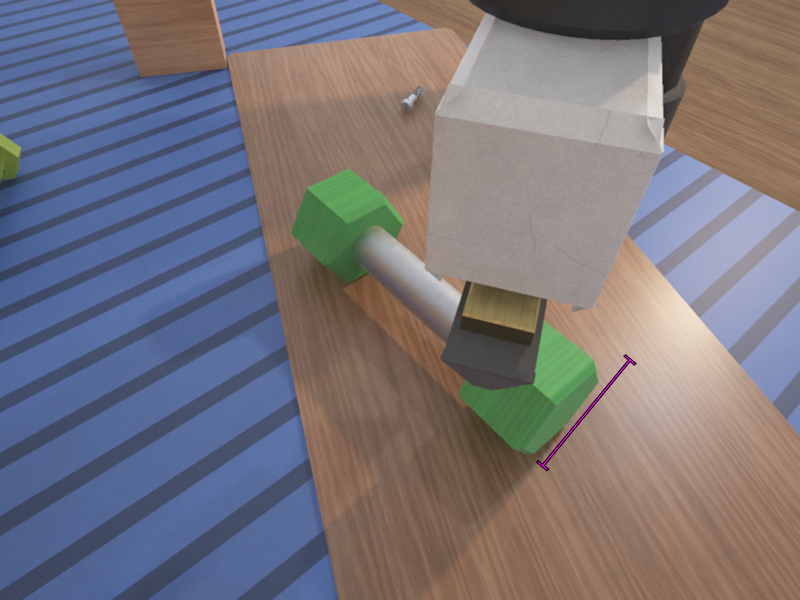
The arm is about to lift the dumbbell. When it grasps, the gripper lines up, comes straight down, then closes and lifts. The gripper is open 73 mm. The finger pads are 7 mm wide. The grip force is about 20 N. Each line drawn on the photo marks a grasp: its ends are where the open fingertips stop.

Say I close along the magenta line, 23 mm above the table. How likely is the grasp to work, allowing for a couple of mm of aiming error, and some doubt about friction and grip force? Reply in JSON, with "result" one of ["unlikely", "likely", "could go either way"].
{"result": "unlikely"}

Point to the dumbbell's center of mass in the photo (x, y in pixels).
(427, 296)
